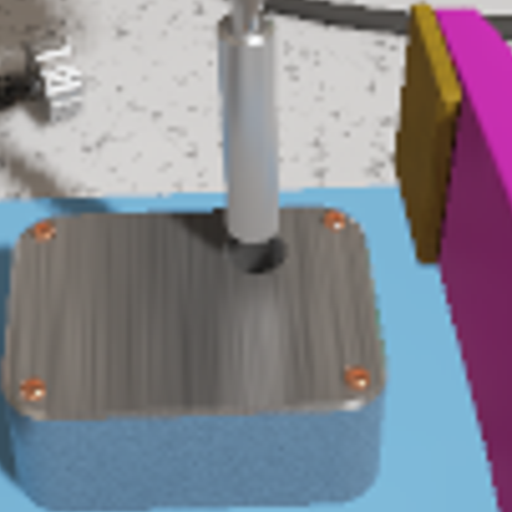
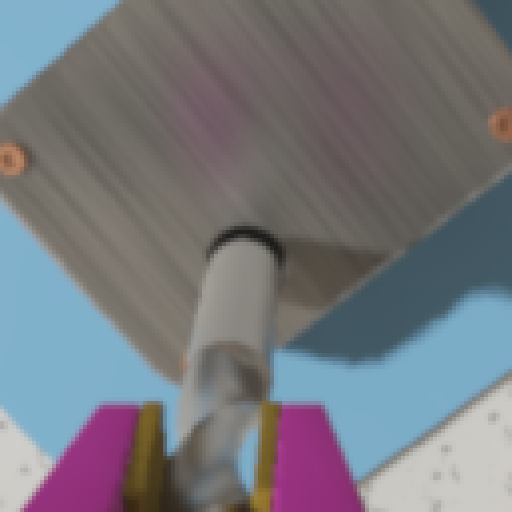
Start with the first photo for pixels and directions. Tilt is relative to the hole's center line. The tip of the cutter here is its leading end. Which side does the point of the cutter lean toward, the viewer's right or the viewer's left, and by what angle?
The viewer's right, 2°
